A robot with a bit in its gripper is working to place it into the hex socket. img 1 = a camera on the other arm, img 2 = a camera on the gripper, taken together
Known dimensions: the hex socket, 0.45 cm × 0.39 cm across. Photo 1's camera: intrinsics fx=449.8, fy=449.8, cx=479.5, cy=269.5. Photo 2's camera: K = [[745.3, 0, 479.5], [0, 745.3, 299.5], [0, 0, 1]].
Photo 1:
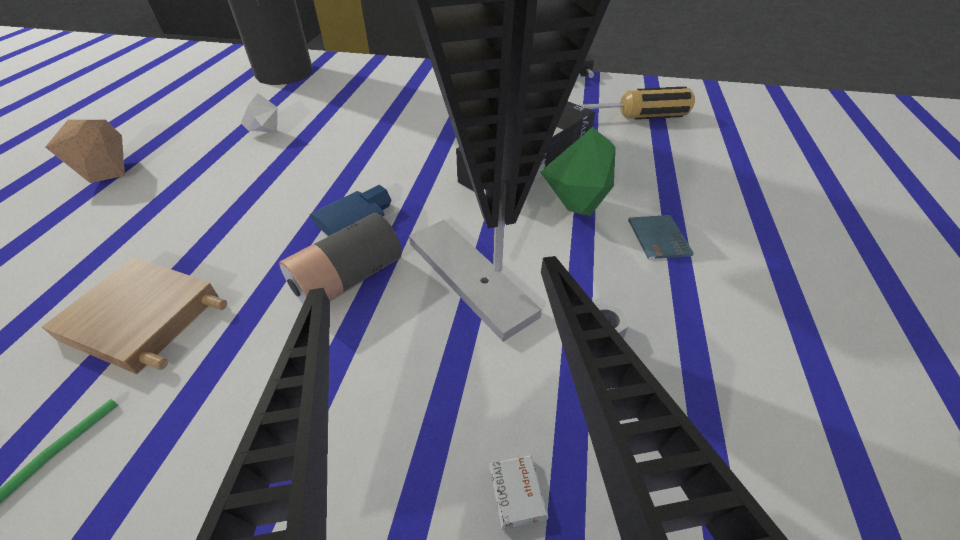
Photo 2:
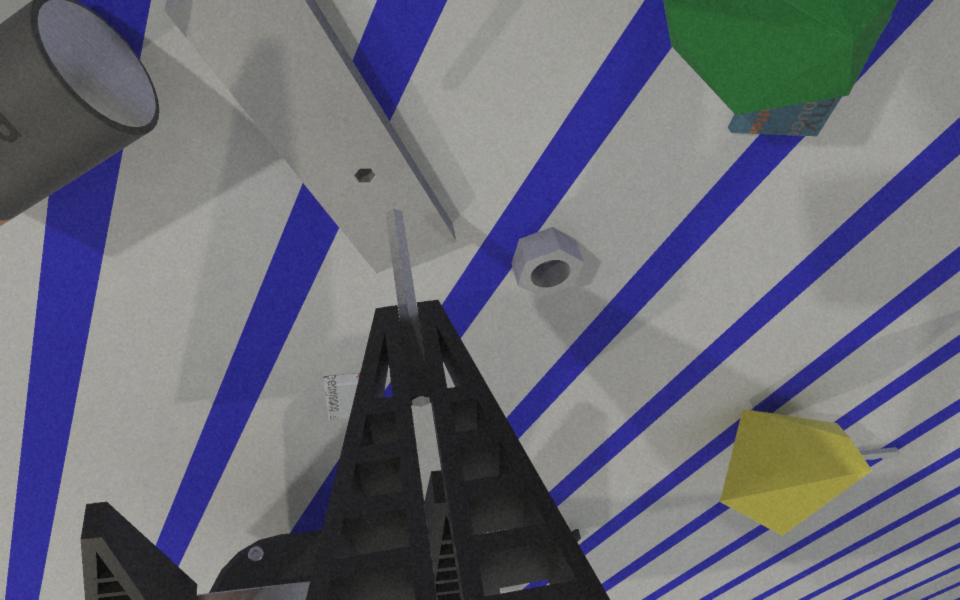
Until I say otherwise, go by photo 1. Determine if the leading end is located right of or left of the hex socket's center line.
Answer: Right

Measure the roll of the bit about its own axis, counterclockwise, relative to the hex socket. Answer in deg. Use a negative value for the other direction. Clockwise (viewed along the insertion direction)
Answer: -21

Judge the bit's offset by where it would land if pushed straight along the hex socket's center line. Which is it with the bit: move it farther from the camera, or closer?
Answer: Move it farther from the camera, 2.0 mm.

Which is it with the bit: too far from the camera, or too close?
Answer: Too close to the camera, 2.0 mm.
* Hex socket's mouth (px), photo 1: (484, 280)
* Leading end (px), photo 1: (497, 269)
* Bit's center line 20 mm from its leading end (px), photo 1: (498, 236)
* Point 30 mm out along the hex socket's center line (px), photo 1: (485, 232)
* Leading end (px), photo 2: (394, 214)
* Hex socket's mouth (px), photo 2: (365, 175)
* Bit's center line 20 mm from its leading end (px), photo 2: (404, 283)
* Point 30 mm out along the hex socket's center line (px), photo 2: (376, 277)
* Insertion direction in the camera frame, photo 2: [-0.17, -0.76, 0.63]
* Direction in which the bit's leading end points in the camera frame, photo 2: [-0.17, -0.76, 0.63]
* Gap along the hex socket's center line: 9.3 mm
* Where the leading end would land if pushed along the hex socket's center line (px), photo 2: (389, 186)
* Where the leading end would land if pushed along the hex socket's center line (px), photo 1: (497, 283)
